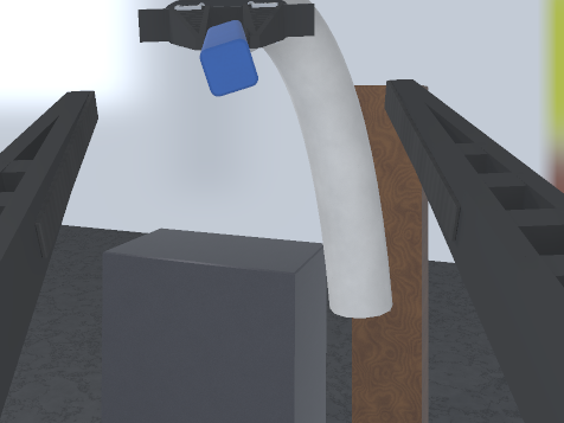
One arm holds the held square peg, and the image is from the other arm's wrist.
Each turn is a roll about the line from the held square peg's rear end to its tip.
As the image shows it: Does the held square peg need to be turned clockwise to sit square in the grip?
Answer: yes
